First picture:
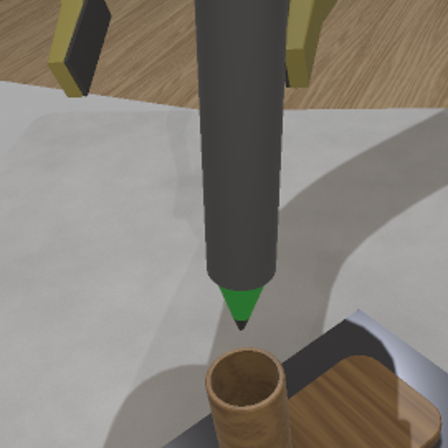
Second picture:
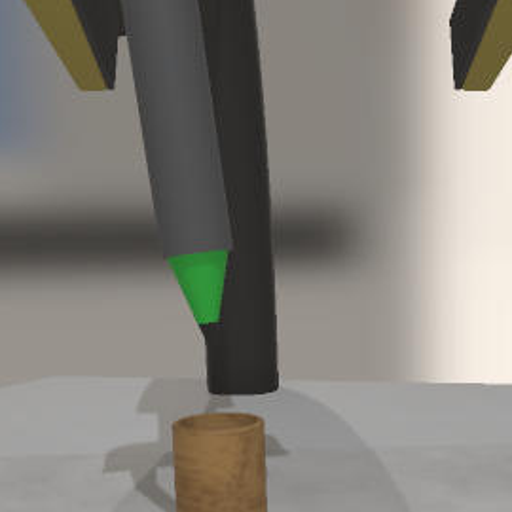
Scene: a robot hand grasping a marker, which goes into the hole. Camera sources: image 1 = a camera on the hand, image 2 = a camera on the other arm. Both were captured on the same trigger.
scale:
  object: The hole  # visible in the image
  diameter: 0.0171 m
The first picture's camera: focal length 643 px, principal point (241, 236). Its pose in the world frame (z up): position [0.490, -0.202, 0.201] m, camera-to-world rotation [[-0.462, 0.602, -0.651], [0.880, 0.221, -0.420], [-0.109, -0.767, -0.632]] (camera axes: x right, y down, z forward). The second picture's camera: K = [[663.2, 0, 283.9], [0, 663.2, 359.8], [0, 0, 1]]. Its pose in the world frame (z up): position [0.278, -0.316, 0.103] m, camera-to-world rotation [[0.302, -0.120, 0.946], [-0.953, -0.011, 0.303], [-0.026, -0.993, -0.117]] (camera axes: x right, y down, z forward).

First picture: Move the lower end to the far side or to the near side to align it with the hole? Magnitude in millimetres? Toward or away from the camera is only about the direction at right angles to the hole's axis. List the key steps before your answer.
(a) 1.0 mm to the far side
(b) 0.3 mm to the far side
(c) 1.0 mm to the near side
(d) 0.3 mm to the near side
The first picture: lower end at (241, 328), hole at (244, 377)
The second picture: lower end at (211, 344), hole at (218, 421)
Let g be the gap along the axis, d the offset away from the first picture's camera, and s the offset to the right in the first picture
s ≈ 1.1 mm
In the first picture it looks 11.1 mm out along the axis: 0.62 g + 0.78 d = 11.1
In the second picture it looks 16.1 mm out along the axis: 0.98 g - 0.2 d - 0.04 s = 16.1
Solving: g = 16.7 mm, d = 1.0 mm
Final answer: c
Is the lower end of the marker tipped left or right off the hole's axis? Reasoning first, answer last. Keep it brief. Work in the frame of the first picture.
Lower end at (241, 328)
50 mm back along its center line: (241, 139)
If it were straight, that would be at (211, 141)
The difference has a component of 29.9 px right
At about 5.5 px/mm, that's 29.9 / 5.5 = 5.4 mm
Its tail end leans asin(5.4 / 50) = 6° that way, so its lower end points left
Final answer: left
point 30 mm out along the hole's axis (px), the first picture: (230, 290)
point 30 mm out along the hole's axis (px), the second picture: (213, 280)
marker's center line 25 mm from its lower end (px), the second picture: (193, 224)
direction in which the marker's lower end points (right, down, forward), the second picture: [0.13, 0.98, 0.14]
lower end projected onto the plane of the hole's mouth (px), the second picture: (214, 422)
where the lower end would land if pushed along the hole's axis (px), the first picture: (248, 373)
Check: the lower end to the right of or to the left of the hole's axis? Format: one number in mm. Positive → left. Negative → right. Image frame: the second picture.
0.9
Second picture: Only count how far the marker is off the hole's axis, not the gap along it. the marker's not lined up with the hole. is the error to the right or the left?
to the left
